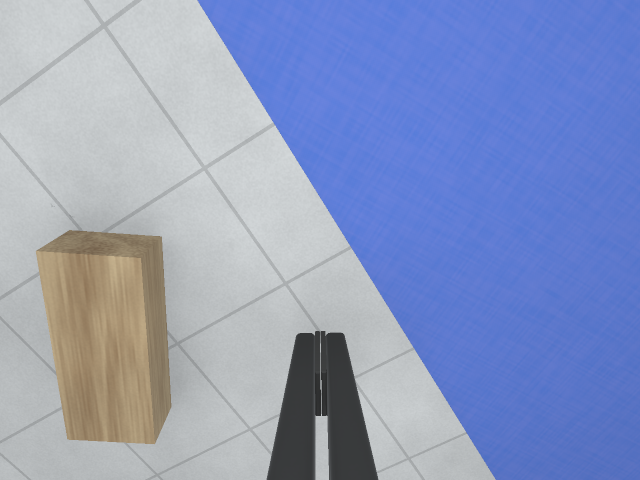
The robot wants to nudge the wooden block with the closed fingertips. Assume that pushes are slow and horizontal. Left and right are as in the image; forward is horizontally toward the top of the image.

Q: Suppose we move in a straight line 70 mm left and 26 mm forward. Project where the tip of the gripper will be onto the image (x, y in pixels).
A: (90, 278)

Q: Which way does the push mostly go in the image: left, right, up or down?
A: left

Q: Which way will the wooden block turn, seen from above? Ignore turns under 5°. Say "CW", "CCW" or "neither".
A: CCW
